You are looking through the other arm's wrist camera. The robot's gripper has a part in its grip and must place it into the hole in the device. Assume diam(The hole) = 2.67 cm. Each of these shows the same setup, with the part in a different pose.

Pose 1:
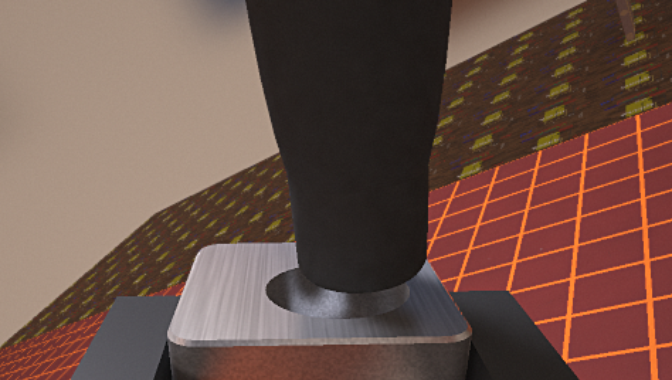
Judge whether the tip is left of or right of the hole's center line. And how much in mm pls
right, 4.4 mm
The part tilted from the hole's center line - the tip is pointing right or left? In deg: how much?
right, 5 deg
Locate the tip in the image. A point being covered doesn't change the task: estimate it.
(361, 261)

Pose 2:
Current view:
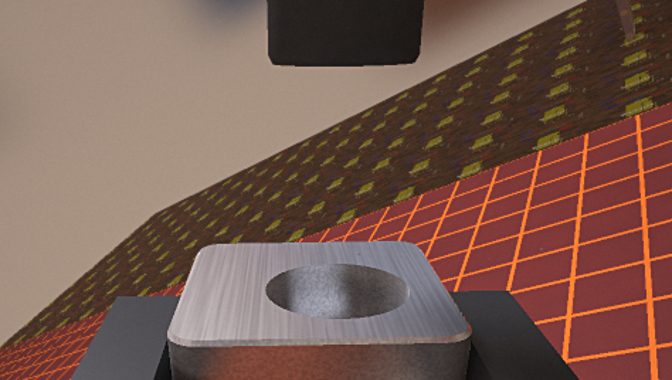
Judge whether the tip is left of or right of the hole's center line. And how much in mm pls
0.0 mm
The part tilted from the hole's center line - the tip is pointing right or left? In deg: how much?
0 deg
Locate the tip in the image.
(343, 62)

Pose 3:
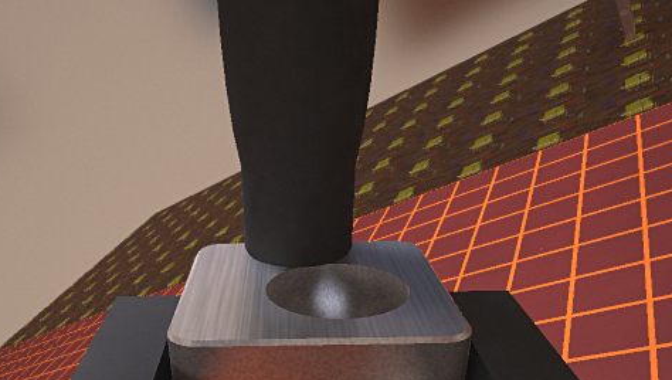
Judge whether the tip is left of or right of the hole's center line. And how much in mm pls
left, 7.9 mm
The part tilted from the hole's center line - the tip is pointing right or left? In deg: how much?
0 deg
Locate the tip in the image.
(298, 248)

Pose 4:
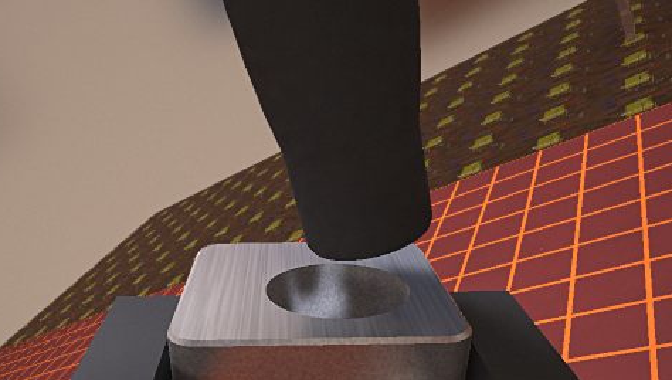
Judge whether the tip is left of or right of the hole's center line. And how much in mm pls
right, 5.5 mm
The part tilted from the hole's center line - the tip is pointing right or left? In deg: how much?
right, 14 deg
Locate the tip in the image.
(369, 232)
